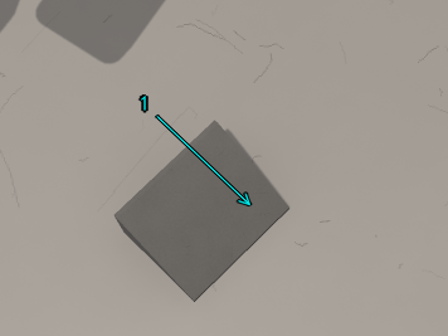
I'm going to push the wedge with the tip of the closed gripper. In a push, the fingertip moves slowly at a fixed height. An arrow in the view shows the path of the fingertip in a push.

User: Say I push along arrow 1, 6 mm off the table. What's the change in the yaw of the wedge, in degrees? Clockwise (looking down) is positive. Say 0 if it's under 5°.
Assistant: 56
